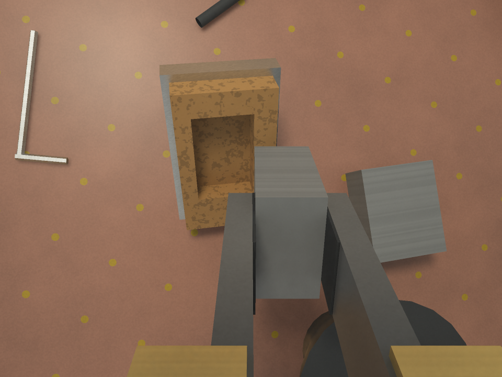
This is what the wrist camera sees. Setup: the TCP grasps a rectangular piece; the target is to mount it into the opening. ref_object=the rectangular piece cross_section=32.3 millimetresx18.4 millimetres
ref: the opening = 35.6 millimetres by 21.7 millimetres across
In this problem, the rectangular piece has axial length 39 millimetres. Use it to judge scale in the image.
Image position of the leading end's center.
(280, 189)

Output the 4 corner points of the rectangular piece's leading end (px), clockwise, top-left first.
(254, 146), (308, 146), (303, 228), (254, 228)

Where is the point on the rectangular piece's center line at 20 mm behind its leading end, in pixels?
(284, 216)

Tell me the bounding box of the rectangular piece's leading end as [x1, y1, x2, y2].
[254, 146, 308, 228]

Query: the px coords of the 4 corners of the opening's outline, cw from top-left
(190, 119), (254, 114), (253, 194), (198, 199)

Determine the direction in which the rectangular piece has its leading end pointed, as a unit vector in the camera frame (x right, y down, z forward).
[0.00, -0.42, 0.91]

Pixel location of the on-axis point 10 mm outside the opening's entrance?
(228, 176)

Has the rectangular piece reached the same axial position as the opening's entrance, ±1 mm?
no

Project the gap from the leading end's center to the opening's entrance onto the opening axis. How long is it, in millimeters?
13.5 mm

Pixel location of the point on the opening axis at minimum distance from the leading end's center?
(229, 182)

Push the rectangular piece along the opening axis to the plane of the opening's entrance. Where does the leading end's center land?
(271, 167)

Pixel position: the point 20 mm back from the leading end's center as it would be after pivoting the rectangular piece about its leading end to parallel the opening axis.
(294, 228)

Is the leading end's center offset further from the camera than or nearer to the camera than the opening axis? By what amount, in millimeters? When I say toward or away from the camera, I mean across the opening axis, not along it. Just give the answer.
9.6 mm further

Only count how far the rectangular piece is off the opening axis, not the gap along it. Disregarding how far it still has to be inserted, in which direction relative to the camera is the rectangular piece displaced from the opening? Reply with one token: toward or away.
away

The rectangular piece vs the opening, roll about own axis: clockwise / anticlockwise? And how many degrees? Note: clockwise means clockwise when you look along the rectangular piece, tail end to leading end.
1° clockwise

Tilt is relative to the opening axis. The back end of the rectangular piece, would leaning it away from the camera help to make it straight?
Yes

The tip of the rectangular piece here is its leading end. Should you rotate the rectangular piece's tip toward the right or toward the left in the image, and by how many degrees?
Toward the left, 6°

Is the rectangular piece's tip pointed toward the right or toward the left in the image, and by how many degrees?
Toward the right, 6°

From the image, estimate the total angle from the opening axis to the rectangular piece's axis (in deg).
17
